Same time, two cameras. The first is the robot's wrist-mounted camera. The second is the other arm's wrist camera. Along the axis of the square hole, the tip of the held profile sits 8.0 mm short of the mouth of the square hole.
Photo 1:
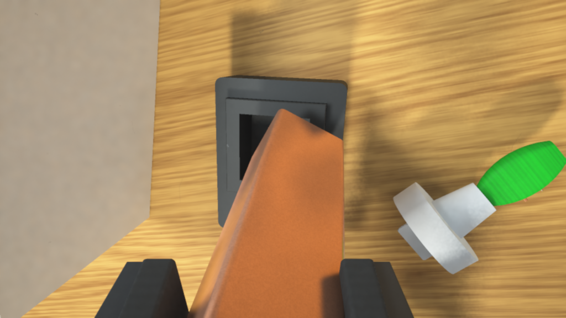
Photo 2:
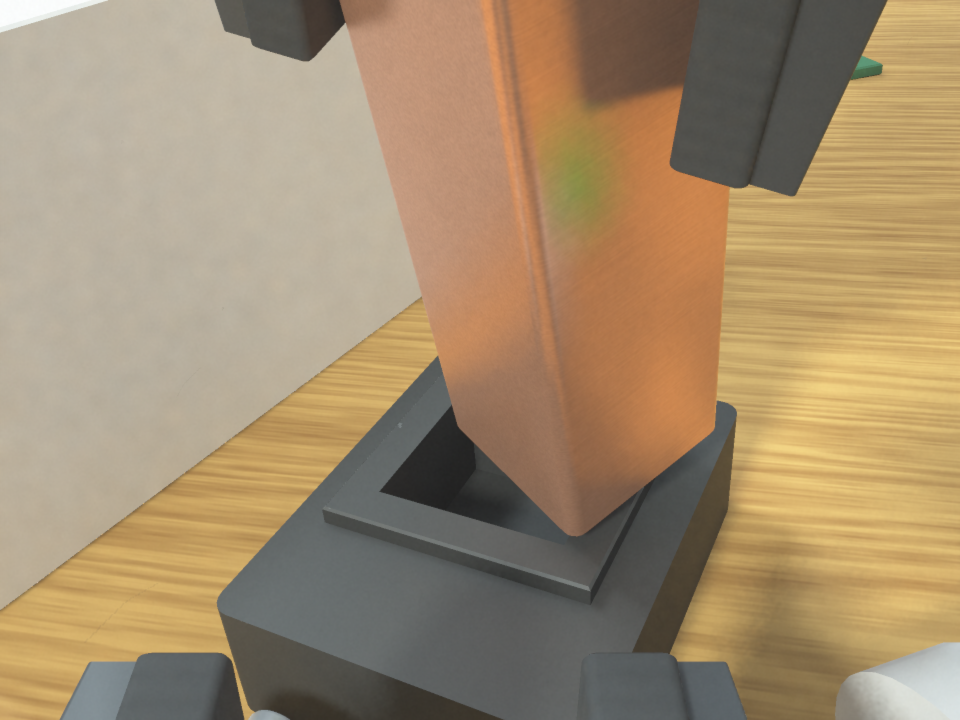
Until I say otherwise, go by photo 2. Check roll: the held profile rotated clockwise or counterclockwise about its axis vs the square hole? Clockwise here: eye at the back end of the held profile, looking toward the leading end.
Clockwise
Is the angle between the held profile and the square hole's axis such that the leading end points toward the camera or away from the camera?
Away
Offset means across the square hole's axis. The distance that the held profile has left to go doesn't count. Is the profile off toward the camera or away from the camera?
toward the camera
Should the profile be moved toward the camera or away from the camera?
away from the camera
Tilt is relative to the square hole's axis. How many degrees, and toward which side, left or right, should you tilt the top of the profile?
4 degrees, right
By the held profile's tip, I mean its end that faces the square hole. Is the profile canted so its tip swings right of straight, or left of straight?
Right
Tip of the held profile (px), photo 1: [295, 151]
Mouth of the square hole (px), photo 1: [273, 150]
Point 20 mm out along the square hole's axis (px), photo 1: [261, 164]
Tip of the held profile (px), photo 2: [582, 422]
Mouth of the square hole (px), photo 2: [510, 455]
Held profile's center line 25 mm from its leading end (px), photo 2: [571, 316]
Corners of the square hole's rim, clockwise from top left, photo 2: [468, 384], [634, 422], [564, 545], [379, 491]
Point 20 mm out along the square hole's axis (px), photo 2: [504, 354]
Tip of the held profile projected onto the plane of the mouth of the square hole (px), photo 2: [583, 462]
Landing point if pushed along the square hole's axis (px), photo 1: [298, 147]
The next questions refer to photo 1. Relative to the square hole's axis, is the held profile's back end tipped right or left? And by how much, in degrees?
2° right
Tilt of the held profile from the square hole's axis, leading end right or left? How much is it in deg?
2° left
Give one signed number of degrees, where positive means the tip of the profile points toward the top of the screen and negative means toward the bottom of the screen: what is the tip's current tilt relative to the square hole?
17
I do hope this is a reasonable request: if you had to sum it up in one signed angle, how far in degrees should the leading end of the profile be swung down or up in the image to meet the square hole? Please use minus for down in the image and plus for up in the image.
-17°
